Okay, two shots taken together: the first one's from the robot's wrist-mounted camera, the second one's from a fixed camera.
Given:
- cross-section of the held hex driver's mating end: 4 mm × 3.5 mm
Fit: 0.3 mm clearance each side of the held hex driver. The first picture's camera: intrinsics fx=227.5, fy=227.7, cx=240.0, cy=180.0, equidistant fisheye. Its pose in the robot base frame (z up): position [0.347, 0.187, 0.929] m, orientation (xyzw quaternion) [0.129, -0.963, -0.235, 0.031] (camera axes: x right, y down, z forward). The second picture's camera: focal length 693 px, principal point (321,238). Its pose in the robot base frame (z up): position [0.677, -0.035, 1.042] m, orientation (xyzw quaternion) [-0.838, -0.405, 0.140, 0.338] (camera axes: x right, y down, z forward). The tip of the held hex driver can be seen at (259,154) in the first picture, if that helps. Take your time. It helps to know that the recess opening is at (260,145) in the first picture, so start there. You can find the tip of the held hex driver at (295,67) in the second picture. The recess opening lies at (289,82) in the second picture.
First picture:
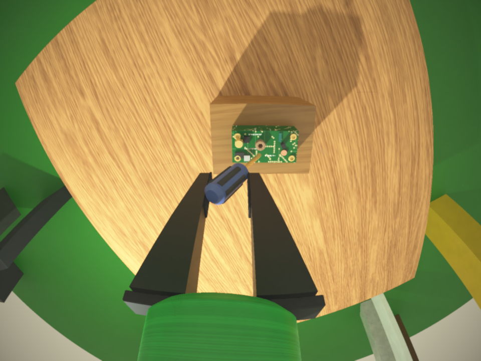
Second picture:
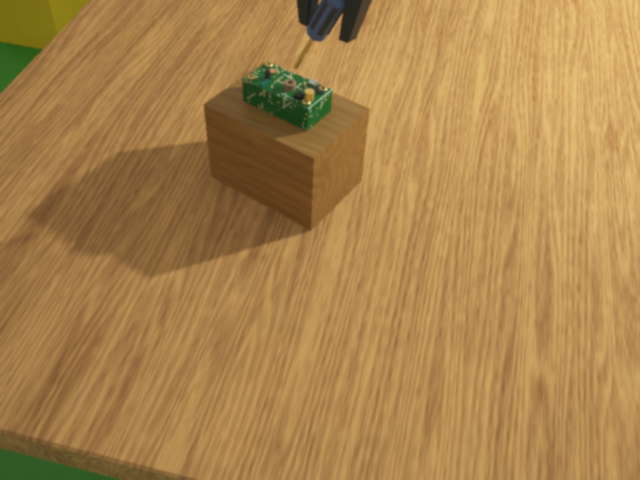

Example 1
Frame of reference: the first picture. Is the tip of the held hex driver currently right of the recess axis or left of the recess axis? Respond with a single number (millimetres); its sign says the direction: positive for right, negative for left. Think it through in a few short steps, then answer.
Leading end at (259,154), recess at (260,145)
Gap along the axis ≈ 11.7 mm
Pushed straight in, it lands at (258,150)
Its miss has a component of 3.0 px left
Scale that way ≈ 1.04 px/mm
Offset = 3.0 / 1.04 = 2.9 mm
So: -2.9
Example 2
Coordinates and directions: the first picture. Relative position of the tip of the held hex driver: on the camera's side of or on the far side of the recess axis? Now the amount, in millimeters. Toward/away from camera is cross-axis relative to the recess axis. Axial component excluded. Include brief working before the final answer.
The first picture: leading end at (259,154), recess at (260,145)
The second picture: leading end at (295,67), recess at (289,82)
Let g be the gap along the axis, d the offset away from the first picture's camera, and s the offset to the right in the first picture
s ≈ -2.8 mm
In the first picture it looks 7.8 mm out along the axis: 0.33 g + 0.94 d + 0.02 s = 7.8
In the second picture it looks 11.2 mm out along the axis: 0.82 g + 0.52 d + 0.22 s = 11.2
Solving: g = 11.7 mm, d = 4.2 mm
So: far side, 4.2 mm
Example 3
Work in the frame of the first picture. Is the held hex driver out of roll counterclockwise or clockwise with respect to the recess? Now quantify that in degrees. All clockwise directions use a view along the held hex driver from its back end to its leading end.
Unclear from this view: somewhere between 43° clockwise and 17° counterclockwise. I'd look again from closer, or from another side.
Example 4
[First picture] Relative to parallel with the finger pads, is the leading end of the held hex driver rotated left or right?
right
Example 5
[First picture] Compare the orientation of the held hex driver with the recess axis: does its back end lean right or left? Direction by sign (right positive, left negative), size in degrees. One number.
-26
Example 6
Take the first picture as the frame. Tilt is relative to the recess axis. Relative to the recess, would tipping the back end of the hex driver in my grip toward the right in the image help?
Yes
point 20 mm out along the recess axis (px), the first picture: (262,153)
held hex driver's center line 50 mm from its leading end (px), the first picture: (234,177)
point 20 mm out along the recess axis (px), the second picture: (290,60)
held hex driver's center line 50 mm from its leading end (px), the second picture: (321,24)
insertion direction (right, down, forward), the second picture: [-0.04, 0.68, 0.73]
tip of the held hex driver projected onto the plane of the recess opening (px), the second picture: (295,80)
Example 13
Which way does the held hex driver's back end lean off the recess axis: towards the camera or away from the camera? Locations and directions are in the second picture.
towards
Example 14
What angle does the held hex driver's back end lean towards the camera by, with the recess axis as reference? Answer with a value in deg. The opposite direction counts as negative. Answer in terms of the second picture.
16
